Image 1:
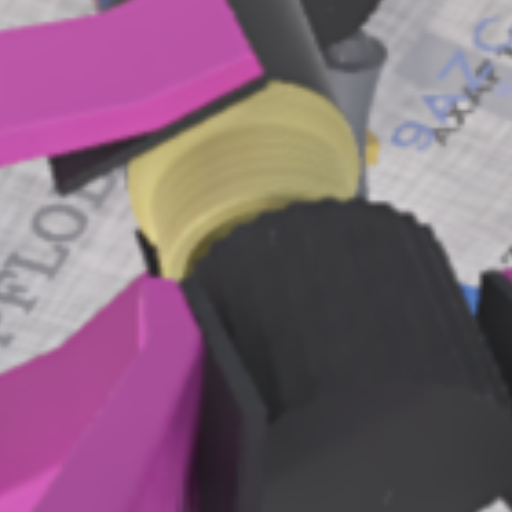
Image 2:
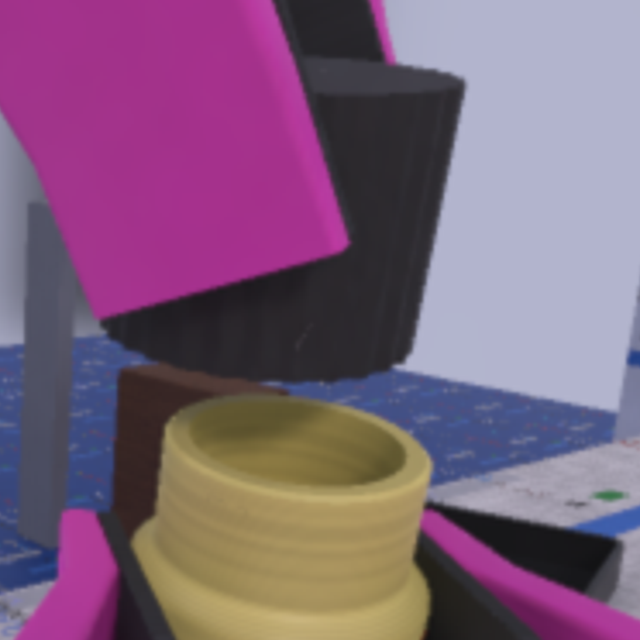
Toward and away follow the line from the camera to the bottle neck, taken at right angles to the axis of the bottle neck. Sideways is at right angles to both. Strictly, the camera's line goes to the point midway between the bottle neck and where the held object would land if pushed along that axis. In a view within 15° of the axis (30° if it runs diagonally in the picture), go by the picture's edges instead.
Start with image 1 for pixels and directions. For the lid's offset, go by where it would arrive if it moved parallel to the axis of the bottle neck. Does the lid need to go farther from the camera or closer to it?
Farther from the camera, by 5.7 mm.

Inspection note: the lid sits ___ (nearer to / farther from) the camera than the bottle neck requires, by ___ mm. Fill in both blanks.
Nearer to, 5.7 mm

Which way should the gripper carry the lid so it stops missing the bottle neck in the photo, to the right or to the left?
It should carry it to the left.

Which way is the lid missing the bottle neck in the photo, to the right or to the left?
It's missing it to the right.

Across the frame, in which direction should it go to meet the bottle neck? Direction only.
left
